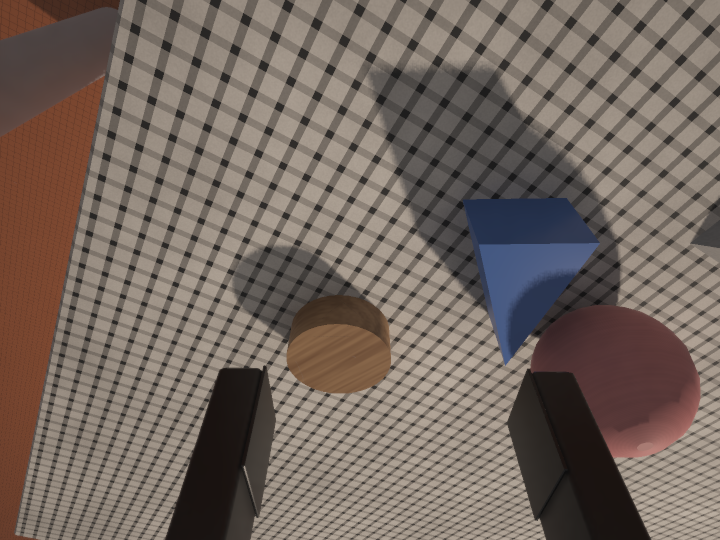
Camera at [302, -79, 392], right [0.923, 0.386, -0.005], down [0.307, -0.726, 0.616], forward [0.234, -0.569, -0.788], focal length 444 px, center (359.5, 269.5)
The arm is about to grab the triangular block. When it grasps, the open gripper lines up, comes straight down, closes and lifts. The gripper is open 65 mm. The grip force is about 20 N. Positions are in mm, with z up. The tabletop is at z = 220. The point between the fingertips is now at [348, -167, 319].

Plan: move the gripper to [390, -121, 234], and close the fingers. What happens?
The fingers miss it, and close on air.

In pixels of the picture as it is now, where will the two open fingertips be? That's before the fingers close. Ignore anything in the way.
[449, 164] and [620, 166]
